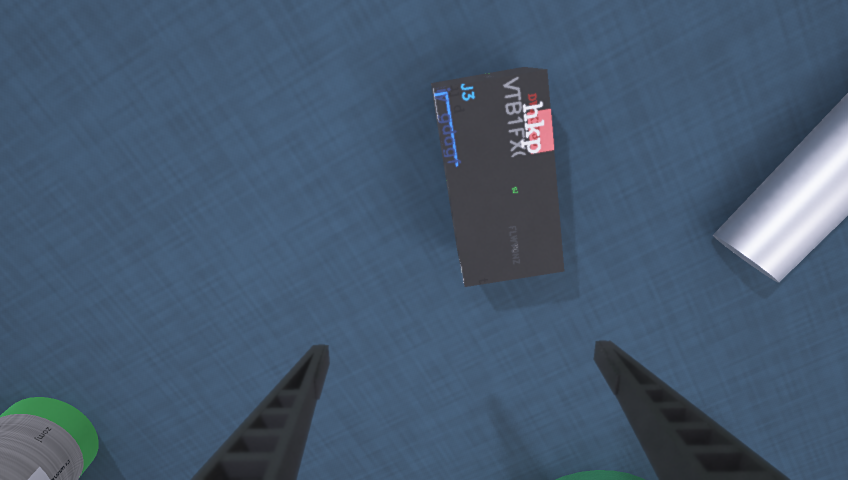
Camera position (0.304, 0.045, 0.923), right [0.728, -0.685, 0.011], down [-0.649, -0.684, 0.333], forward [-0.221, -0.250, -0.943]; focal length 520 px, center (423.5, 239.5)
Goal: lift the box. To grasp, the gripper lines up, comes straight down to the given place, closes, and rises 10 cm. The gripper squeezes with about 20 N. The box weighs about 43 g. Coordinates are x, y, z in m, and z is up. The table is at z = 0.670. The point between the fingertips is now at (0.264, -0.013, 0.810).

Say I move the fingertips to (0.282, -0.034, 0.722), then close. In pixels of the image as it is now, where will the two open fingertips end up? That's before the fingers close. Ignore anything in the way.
(430, 241) and (591, 239)

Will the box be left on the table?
Yes.

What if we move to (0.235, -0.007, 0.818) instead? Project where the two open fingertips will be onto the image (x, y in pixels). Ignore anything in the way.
(224, 427) and (494, 423)

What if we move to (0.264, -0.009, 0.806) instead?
(320, 334) and (579, 330)

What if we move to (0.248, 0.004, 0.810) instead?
(233, 350) and (499, 346)

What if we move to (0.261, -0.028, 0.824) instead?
(354, 432) and (637, 427)
